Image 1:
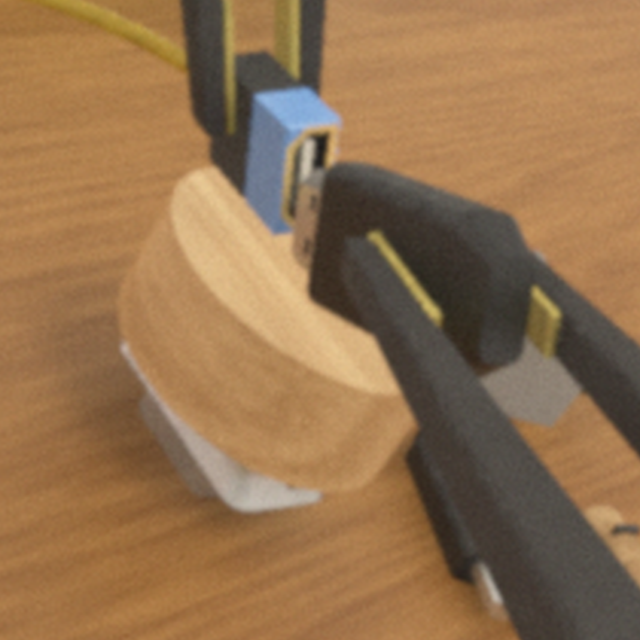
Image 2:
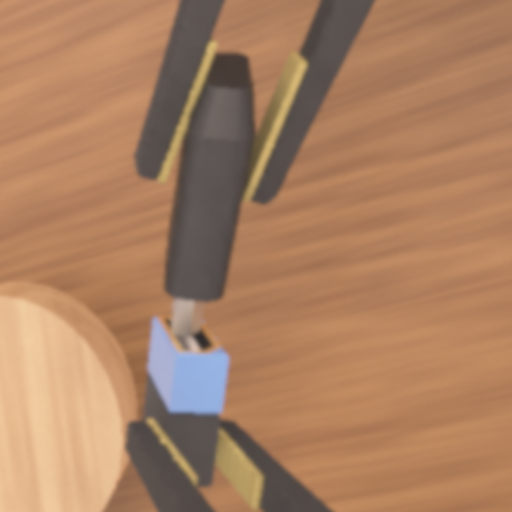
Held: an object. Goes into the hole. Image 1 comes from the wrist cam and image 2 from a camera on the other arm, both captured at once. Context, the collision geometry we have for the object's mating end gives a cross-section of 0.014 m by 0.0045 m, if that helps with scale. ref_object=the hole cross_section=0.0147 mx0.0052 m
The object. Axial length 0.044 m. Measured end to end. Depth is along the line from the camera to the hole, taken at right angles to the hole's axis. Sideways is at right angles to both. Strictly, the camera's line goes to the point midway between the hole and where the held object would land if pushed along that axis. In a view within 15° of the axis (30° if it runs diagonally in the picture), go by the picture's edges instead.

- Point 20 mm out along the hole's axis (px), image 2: [203, 216]

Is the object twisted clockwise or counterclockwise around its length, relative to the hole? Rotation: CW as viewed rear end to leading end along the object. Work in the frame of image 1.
Clockwise

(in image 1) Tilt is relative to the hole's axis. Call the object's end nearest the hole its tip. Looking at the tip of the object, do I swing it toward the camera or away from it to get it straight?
Toward

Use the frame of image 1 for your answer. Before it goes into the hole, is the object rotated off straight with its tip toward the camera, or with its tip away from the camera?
It's rotated with its tip away from the camera.
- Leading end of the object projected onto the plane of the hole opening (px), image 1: [301, 210]
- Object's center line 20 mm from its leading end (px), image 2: [204, 210]
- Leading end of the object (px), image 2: [186, 312]
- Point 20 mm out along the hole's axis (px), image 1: [381, 257]
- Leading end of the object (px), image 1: [309, 218]
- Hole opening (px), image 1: [307, 179]

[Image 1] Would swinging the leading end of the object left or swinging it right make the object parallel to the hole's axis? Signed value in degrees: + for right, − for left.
12.4

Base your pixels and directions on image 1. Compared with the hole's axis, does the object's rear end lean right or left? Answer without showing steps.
Right
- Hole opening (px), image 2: [189, 334]
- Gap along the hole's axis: 0.2 cm

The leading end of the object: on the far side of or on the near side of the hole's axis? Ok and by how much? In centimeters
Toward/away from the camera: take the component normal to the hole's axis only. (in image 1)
0.3 cm to the far side
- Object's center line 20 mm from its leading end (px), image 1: [389, 255]
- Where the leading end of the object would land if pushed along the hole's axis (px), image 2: [185, 324]

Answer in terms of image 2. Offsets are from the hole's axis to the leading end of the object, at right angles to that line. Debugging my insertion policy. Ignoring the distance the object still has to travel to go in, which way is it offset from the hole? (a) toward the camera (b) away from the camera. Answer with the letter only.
b
